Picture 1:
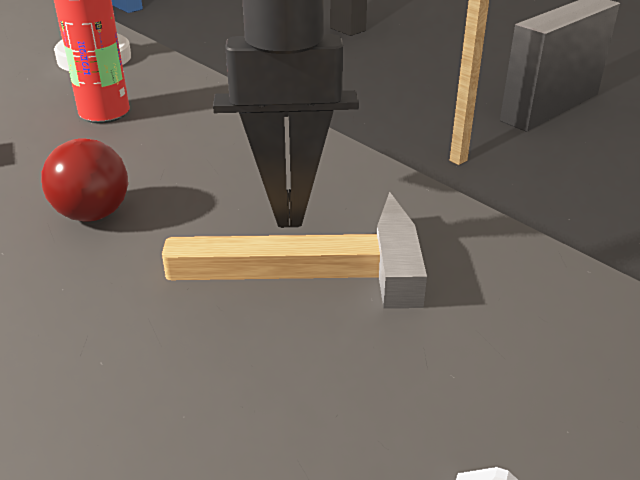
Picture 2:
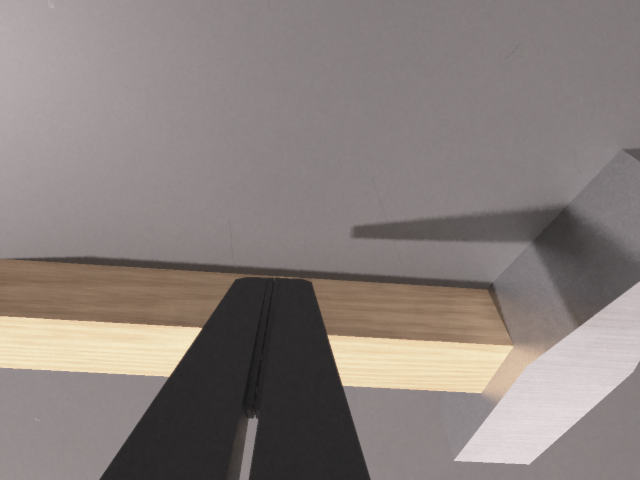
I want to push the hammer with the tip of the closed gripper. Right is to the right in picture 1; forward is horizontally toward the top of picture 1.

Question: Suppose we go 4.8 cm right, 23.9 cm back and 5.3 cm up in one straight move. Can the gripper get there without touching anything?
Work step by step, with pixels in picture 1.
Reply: Path of the gripper's tip: [289, 226] to [371, 421]
Height above the table: 1.9 cm to 7.1 cm
Nothing is in the way.
Answer: Yes
